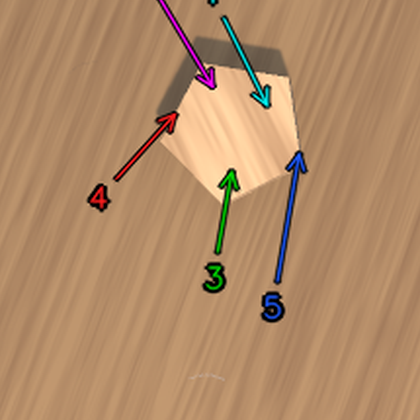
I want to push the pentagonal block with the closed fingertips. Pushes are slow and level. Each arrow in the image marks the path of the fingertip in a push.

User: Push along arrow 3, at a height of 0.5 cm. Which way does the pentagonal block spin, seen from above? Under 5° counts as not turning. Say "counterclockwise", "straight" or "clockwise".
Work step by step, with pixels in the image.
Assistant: The push goes from (217, 252) to (231, 172).
In the image, it goes mostly up.
The center of mass is at (237, 131).
The push's line passes through the center of mass.
Pushing up, through the center of mass, slides it with almost no turn.
Answer: straight
